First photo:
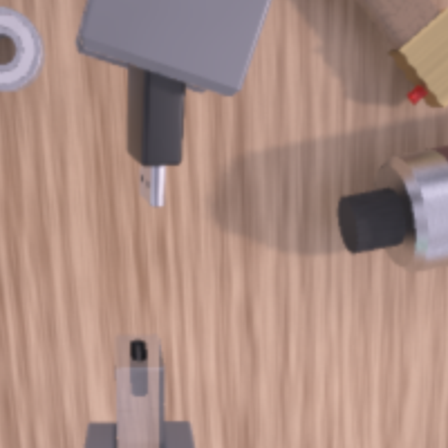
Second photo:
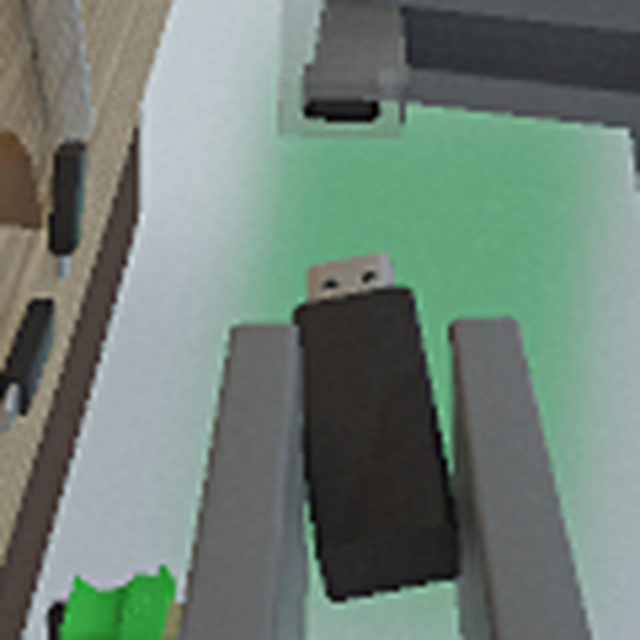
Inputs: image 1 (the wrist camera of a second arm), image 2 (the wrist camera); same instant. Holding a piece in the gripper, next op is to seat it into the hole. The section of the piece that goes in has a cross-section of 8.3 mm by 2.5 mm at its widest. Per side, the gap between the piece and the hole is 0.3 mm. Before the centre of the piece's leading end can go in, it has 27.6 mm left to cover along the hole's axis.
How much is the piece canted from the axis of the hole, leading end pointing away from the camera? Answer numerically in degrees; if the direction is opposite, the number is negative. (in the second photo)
1
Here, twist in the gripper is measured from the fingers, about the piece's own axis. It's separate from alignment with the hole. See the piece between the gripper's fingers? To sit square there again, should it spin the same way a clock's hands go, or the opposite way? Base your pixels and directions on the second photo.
It should spin the same way as a clock's hands, by 8°.
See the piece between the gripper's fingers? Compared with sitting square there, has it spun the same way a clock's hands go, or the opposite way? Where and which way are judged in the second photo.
It has spun the opposite way to a clock's hands, by 8°.
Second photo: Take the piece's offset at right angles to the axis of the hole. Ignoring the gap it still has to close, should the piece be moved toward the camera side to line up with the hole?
No
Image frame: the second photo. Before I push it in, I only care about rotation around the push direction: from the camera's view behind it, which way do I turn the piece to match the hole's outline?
Clockwise
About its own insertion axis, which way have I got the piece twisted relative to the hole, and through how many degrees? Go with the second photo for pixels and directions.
Counterclockwise, through 12 degrees.
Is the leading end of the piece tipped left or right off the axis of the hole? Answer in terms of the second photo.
Left
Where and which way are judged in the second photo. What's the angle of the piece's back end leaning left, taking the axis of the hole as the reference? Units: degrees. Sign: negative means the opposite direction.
-4
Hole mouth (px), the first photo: (138, 350)
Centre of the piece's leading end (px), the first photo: (151, 200)
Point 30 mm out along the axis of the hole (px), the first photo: (137, 186)
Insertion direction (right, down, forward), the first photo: [0.01, 0.95, 0.32]
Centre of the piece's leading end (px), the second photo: (348, 266)
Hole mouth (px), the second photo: (342, 110)
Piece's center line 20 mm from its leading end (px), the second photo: (371, 429)
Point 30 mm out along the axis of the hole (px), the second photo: (348, 303)
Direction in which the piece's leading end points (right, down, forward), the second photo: [-0.11, -0.49, 0.87]
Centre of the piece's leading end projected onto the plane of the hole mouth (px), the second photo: (342, 93)
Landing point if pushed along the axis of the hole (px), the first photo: (151, 349)
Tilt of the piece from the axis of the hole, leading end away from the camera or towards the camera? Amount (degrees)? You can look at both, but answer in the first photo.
4° away
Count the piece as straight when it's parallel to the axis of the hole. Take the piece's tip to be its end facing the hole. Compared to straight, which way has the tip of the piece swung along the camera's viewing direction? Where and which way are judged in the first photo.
Away from the camera
